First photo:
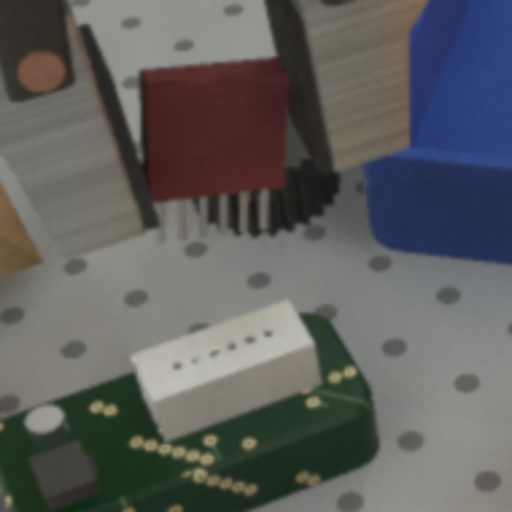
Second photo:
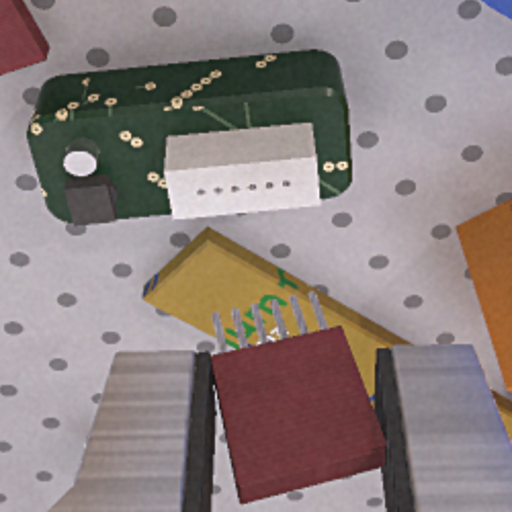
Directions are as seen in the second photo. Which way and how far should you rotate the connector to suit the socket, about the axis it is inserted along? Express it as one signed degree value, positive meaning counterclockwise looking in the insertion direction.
+3°
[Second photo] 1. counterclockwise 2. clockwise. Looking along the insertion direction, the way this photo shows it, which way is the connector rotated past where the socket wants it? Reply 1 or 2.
2
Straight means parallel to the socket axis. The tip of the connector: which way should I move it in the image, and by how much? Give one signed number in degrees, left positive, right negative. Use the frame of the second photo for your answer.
-11°
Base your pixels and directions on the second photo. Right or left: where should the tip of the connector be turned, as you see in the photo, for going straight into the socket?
right
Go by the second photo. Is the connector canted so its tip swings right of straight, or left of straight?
Left
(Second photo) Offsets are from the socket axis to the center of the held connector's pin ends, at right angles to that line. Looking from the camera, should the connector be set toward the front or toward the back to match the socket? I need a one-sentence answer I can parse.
It should be set toward the front.
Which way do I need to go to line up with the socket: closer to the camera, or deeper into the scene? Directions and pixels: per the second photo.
Closer to the camera.
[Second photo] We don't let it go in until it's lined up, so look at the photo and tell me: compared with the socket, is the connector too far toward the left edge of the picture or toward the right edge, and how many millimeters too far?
Toward the right edge, 2.2 mm
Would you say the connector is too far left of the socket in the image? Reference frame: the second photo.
No
